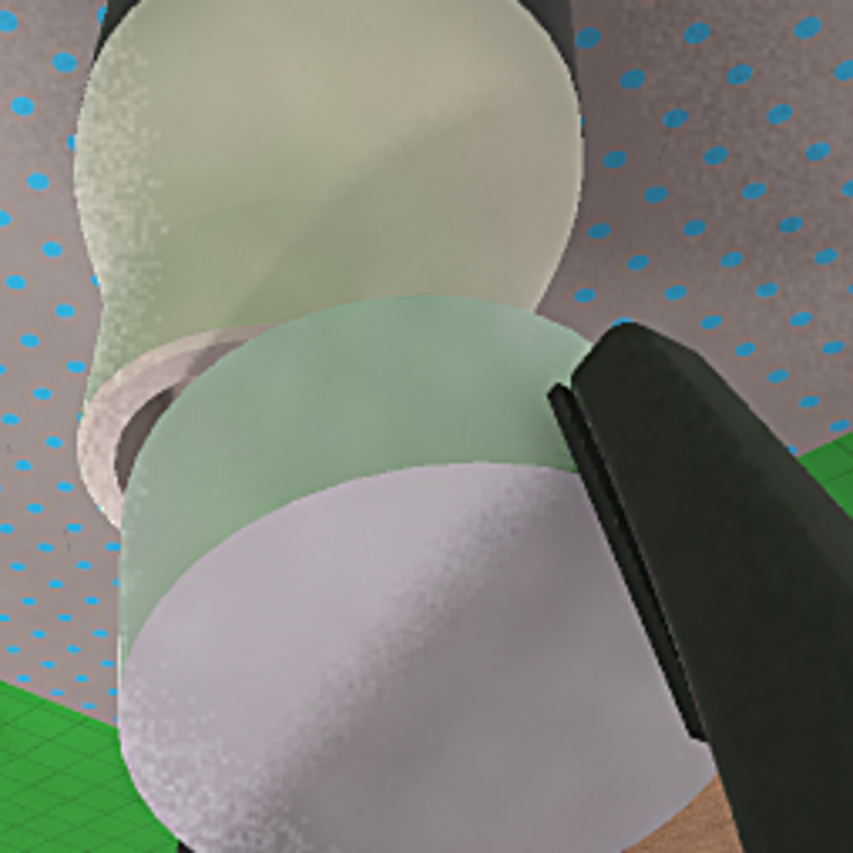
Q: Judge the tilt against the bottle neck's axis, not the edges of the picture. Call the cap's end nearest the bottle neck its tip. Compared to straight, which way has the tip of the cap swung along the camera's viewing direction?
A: Away from the camera
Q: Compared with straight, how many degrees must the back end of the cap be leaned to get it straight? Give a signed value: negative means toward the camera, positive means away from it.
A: +16°
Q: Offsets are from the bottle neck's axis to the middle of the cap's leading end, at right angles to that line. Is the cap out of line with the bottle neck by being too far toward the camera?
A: Yes
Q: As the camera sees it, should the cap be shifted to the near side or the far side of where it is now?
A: the far side
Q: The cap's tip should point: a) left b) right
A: b
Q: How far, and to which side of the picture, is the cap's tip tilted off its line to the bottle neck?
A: 9° to the left
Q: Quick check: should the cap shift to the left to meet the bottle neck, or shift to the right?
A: It should shift to the left.
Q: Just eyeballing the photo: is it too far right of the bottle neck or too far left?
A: It's too far right.
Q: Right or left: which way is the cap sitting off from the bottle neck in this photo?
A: right
